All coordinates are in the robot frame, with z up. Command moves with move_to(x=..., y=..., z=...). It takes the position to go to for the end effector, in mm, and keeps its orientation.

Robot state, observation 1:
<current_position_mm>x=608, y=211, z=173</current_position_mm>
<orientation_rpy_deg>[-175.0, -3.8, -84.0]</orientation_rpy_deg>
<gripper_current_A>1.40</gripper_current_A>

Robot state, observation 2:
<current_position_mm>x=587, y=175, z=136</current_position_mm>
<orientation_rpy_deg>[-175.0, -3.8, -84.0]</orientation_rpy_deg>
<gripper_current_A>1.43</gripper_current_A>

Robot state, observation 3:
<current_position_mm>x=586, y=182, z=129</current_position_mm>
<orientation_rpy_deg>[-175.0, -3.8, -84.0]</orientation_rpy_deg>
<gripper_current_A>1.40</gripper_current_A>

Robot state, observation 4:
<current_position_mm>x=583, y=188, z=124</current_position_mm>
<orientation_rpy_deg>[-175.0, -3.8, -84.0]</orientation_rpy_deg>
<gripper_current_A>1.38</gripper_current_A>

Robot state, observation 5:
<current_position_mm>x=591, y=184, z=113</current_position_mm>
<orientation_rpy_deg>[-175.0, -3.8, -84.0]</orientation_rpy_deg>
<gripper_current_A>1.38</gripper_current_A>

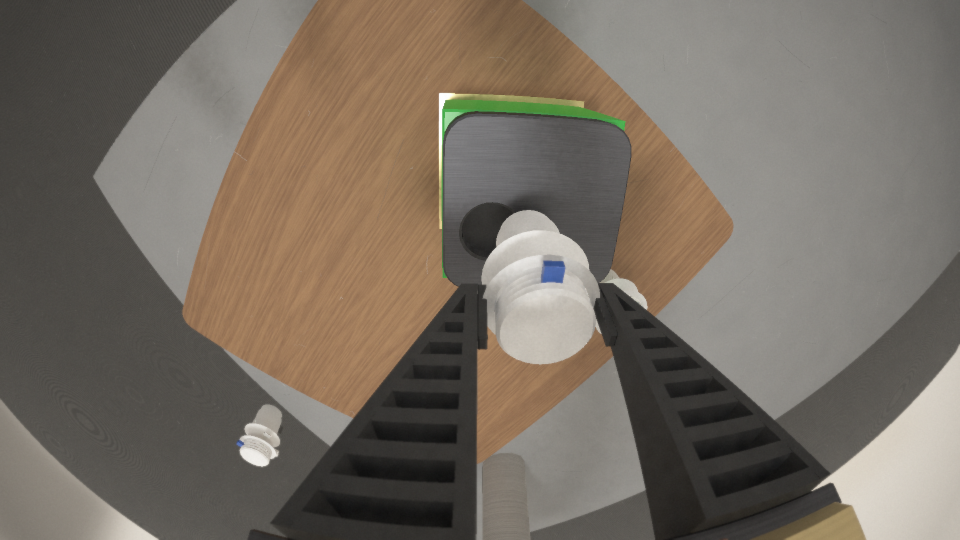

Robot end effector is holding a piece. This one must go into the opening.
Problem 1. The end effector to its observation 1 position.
move_to(x=608, y=211, z=173)
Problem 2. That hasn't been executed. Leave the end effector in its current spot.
move_to(x=591, y=184, z=113)
